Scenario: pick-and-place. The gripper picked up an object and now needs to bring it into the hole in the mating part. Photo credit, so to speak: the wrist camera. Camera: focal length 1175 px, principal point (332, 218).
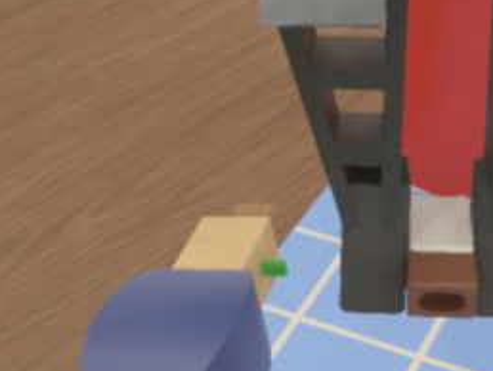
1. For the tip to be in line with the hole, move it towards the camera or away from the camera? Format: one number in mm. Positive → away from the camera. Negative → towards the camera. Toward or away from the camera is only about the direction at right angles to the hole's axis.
16.7
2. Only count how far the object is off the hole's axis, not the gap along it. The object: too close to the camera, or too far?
Too close
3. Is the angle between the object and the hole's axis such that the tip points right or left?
right
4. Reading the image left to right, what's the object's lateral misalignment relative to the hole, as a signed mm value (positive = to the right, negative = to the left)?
-26.8 mm
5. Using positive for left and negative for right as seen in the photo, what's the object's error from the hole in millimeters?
+26.8 mm
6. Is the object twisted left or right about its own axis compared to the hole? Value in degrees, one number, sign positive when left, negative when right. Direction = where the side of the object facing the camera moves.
11
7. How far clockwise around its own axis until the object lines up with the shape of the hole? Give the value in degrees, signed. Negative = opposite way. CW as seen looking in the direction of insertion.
11
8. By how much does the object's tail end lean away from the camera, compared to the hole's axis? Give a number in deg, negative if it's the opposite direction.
0
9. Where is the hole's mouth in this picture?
(442, 302)
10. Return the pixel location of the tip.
(258, 212)
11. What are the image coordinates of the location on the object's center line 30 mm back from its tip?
(180, 356)
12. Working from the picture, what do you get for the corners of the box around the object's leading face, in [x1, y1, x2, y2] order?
[236, 202, 281, 222]
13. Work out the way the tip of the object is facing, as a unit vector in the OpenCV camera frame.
[0.26, -0.57, 0.78]
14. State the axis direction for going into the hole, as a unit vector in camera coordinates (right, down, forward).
[0.04, -0.59, 0.80]
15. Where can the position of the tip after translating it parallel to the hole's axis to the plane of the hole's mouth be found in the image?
(260, 203)
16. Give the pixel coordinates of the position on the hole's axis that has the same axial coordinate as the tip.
(442, 312)
